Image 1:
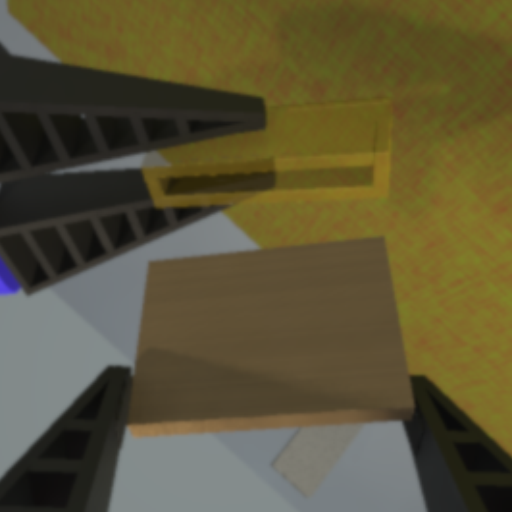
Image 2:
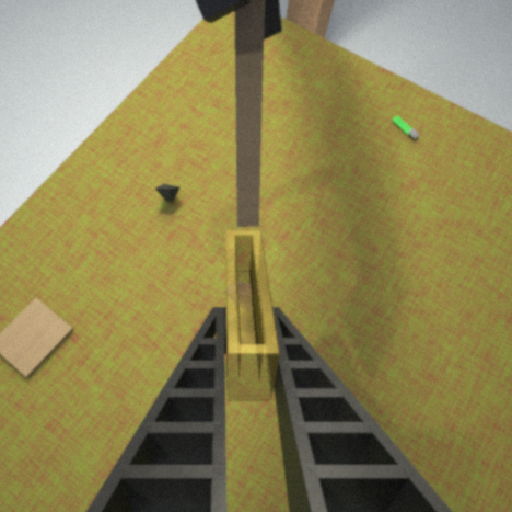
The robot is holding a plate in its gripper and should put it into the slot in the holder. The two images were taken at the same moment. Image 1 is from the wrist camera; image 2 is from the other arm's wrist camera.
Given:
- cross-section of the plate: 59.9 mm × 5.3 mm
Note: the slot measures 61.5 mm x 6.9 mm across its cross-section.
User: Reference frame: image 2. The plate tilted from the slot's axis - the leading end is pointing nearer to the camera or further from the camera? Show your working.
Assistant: Leading end at x=246, y=192
30 mm back along its center line: x=246, y=72
If it were straight, that would be at x=252, y=74
The difference has a component of 3.7 px further from the camera
At about 0.79 px/mm, that's 3.7 / 0.79 = 4.7 mm
Its rear end leans asin(4.7 / 30) = 9° that way, so its leading end points nearer to the camera
Final answer: Nearer
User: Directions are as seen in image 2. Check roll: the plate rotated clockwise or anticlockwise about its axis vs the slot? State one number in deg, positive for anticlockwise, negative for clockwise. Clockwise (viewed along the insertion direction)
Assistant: -2
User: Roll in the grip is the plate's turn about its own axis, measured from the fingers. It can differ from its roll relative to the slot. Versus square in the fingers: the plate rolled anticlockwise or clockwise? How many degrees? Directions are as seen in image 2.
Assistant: 10° anticlockwise
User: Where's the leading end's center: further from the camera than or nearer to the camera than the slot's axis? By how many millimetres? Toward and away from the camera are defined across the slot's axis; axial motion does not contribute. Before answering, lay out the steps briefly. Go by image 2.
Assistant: Image 2: leading end at x=246, y=192, slot at x=247, y=279
Image 1: leading end at x=264, y=256, slot at x=261, y=183
Let g be the gap along the axis, d the offset away from image 2's camera, and s the offset to the right in image 2
s ≈ -2.1 mm
In image 2 it looks 26.8 mm out along the axis: 0.8 g + 0.61 d + 0.01 s = 26.8
In image 1 it looks 4.4 mm across the axis (right is positive): 0.97 d + 0.24 s = 4.4
Solving: g = 29.7 mm, d = 5.1 mm
Final answer: 5.1 mm further
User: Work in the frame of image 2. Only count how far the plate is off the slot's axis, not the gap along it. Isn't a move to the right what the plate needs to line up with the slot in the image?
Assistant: Yes
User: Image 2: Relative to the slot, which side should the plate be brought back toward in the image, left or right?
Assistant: Right
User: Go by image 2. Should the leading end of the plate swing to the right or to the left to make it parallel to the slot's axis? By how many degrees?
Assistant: 3° left
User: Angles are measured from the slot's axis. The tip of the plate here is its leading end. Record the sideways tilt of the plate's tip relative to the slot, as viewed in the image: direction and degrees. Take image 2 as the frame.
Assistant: Right, 3°
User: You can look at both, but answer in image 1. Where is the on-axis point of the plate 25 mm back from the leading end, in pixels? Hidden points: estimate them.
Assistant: x=265, y=331
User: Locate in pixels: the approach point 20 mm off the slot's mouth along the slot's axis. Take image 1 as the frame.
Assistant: x=251, y=233
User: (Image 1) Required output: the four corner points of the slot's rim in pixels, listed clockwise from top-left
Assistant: x=157, y=179, x=372, y=167, x=372, y=187, x=164, y=197
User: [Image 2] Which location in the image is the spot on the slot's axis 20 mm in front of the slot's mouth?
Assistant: x=250, y=229
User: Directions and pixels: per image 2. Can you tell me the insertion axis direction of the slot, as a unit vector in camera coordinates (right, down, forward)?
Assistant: [0.00, 0.70, 0.71]
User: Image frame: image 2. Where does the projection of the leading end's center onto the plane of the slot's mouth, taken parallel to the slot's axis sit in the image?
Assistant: x=242, y=271
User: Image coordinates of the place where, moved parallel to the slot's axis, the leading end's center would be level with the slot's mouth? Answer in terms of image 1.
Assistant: x=279, y=177
